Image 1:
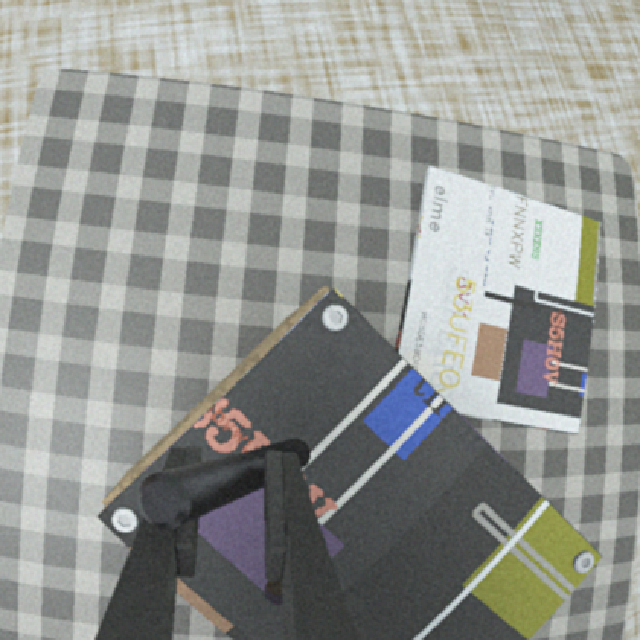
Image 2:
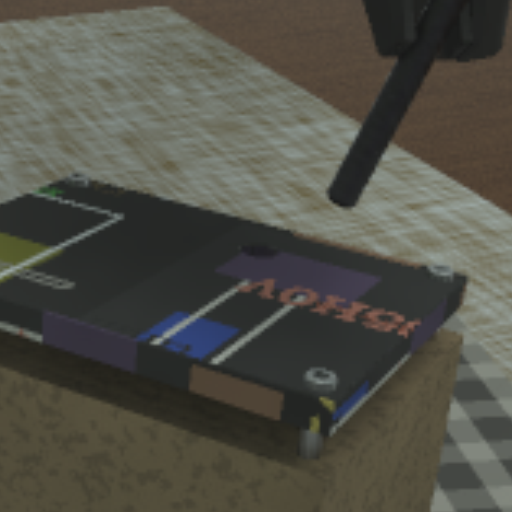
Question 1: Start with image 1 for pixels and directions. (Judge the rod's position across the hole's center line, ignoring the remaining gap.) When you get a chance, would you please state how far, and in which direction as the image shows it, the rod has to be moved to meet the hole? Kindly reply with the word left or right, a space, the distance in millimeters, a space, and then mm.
left 12 mm
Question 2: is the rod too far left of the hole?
no
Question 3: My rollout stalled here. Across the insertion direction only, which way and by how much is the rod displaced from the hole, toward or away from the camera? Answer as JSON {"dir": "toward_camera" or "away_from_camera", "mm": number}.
{"dir": "toward_camera", "mm": 40}
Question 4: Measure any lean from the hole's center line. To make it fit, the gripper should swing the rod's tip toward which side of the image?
Left
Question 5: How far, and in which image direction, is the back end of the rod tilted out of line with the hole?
18° to the left
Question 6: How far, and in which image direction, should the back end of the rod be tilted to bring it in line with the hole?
18° to the right
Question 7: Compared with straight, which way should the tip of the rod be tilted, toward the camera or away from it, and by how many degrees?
Toward the camera, 9°
